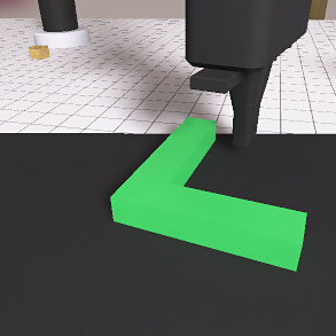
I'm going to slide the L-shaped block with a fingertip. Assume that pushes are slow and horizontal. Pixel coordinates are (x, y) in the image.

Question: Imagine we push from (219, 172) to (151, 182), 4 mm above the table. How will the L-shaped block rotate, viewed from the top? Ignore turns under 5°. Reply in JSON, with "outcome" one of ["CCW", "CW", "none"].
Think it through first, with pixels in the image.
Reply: In the image, it goes mostly left.
The center of mass is at (190, 182). Projected to the push's height, it's at (190, 187).
The push's line passes above the center of mass.
Pushing left, above the center of mass, turns it counterclockwise.
Answer: {"outcome": "CCW"}
